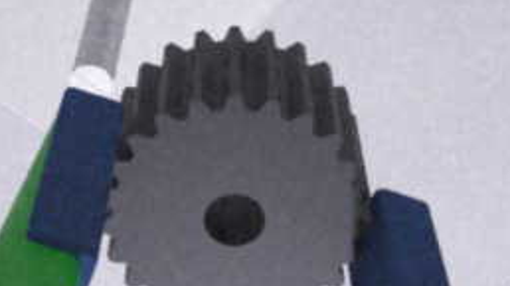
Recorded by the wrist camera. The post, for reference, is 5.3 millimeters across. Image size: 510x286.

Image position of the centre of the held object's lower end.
(234, 141)
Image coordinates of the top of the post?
(90, 83)
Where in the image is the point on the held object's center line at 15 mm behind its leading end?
(234, 206)
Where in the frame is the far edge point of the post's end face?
(88, 101)
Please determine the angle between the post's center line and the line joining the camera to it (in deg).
35°
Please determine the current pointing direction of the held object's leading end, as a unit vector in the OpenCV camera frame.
[0.03, -0.55, 0.83]
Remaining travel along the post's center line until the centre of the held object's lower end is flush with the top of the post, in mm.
10.0 mm
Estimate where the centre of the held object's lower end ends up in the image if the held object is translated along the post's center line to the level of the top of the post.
(238, 92)
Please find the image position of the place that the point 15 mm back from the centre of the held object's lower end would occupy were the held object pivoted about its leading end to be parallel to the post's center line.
(226, 225)
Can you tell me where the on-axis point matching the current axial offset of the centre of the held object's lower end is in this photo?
(79, 131)
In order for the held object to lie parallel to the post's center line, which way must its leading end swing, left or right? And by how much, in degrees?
right, 1°
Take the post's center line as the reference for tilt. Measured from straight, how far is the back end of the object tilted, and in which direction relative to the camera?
10°, toward the camera
